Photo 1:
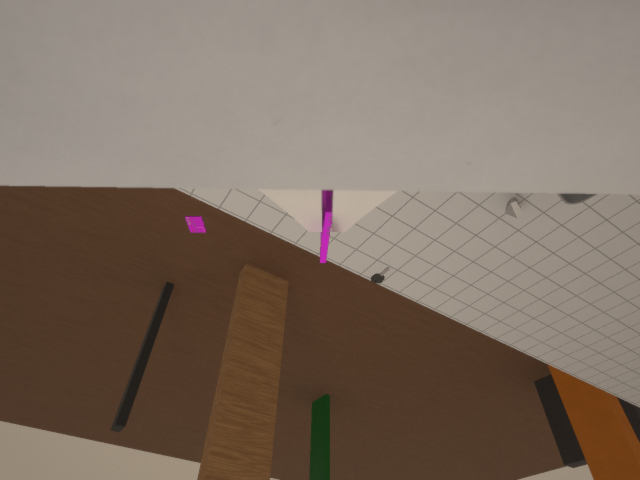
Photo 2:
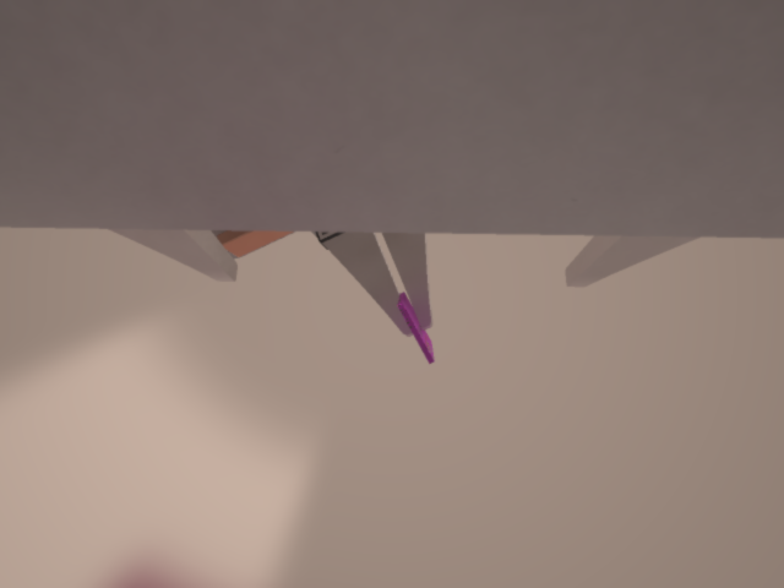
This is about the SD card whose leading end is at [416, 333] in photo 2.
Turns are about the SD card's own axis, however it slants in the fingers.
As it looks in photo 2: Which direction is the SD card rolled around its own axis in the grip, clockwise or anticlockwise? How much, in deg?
4° anticlockwise
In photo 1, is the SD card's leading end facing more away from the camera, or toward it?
Away
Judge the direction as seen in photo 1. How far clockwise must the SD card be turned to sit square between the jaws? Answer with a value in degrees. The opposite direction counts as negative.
-4
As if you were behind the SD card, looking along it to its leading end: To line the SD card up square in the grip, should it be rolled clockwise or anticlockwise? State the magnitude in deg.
4° anticlockwise
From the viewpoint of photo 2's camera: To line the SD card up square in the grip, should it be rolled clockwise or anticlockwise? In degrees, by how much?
4° clockwise
